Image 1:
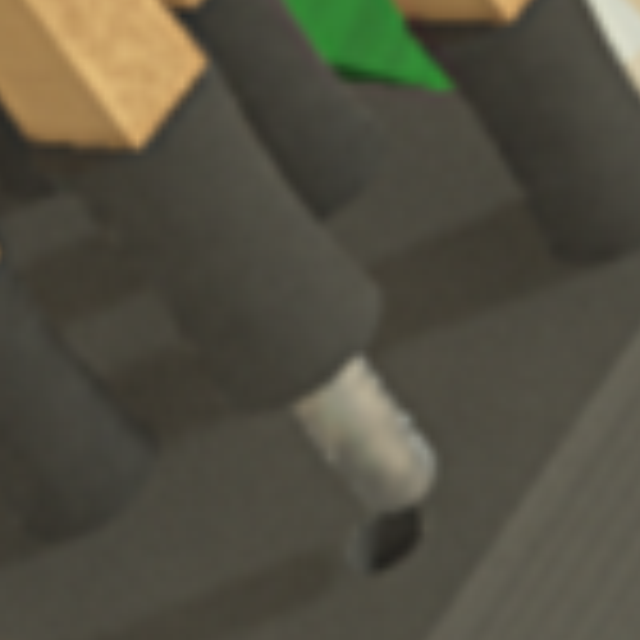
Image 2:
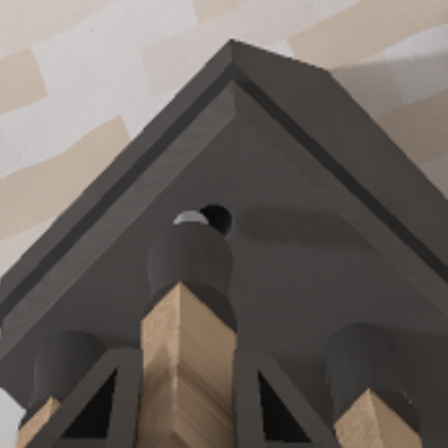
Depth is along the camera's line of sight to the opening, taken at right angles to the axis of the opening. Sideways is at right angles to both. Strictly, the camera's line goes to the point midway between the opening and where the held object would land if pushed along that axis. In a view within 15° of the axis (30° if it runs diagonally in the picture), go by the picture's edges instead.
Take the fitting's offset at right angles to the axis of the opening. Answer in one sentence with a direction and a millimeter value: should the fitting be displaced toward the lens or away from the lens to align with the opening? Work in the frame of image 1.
It should be displaced 2 mm away from the lens.
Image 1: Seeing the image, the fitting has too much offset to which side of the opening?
The right
